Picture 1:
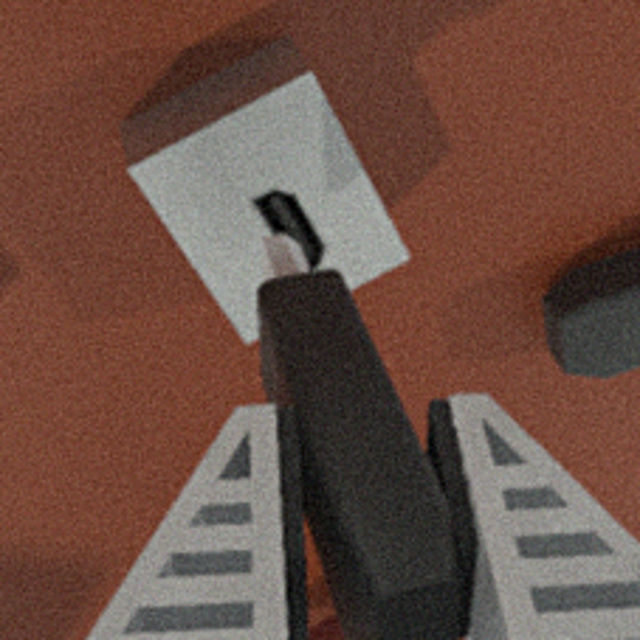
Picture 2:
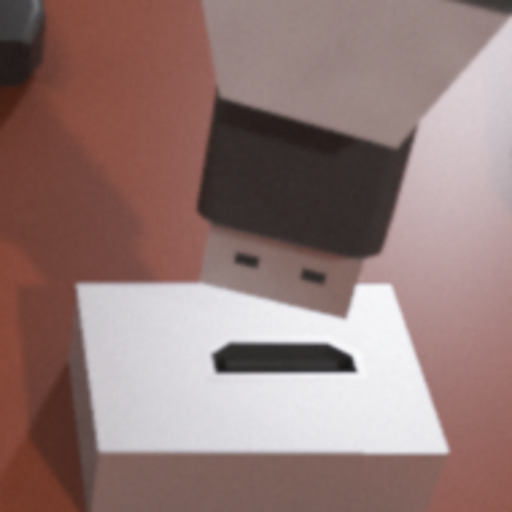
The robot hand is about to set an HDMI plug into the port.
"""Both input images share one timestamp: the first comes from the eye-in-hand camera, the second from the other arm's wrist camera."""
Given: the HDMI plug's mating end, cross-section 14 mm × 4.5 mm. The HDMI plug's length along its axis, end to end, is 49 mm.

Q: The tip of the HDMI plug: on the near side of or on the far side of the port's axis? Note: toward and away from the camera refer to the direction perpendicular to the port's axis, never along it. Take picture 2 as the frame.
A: Near side
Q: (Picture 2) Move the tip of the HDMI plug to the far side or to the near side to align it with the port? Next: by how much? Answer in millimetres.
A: Far side, 4.0 mm
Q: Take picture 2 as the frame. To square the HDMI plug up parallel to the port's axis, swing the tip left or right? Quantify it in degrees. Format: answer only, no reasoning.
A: 0°
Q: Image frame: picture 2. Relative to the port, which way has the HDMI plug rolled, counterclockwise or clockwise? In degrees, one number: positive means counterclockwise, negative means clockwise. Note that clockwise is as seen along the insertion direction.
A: -22
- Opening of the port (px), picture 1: (293,230)
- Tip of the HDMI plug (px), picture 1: (282,280)
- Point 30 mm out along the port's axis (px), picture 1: (361,390)
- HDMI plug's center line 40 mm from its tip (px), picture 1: (386,551)
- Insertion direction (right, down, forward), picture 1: [-0.22, -0.48, 0.85]
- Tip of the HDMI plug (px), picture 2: (277,289)
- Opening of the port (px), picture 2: (283,358)
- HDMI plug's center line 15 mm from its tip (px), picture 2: (306,158)
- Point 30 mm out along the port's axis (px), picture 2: (342,105)
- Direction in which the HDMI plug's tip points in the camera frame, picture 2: [-0.01, 0.72, 0.69]
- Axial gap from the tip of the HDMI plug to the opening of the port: 11.6 mm
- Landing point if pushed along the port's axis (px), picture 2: (257,379)
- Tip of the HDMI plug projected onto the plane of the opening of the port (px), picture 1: (260,225)
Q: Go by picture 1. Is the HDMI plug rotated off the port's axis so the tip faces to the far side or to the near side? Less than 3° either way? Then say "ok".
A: ok
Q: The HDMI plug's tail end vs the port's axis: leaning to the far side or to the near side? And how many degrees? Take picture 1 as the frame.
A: 0°
